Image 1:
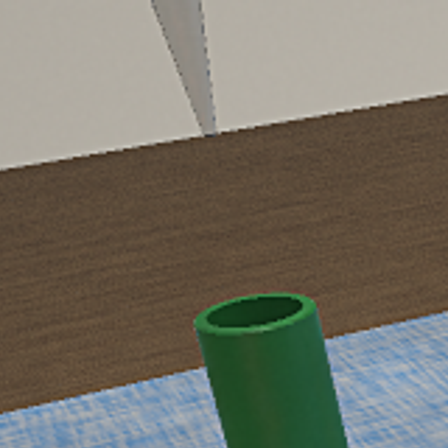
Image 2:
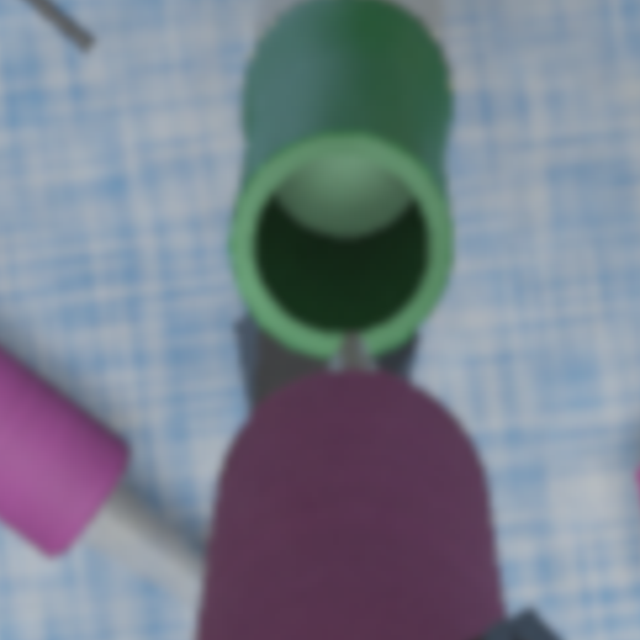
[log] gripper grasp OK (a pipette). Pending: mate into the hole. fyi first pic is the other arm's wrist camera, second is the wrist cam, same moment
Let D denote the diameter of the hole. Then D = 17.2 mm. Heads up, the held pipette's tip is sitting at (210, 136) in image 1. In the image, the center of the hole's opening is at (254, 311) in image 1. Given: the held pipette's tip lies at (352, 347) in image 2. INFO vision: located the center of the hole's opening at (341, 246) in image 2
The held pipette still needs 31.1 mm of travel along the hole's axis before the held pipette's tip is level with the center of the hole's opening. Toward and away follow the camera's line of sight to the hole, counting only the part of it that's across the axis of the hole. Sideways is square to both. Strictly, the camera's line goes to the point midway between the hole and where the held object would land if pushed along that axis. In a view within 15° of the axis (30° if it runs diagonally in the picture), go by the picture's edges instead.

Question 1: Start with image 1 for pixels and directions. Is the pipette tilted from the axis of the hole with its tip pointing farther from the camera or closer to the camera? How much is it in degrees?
0.4 deg closer

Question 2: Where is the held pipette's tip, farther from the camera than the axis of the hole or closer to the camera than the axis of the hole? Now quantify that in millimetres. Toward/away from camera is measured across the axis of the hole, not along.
1.2 mm farther

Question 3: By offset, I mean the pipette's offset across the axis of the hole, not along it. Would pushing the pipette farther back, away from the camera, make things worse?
Yes

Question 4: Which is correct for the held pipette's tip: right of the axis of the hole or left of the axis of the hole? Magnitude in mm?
0.1 mm left
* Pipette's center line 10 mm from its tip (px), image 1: (195, 75)
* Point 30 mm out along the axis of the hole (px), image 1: (212, 143)
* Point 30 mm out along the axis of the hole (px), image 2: (337, 343)
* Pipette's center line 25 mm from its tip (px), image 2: (352, 450)
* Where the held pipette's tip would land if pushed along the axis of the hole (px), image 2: (354, 245)
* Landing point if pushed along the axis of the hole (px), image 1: (253, 309)
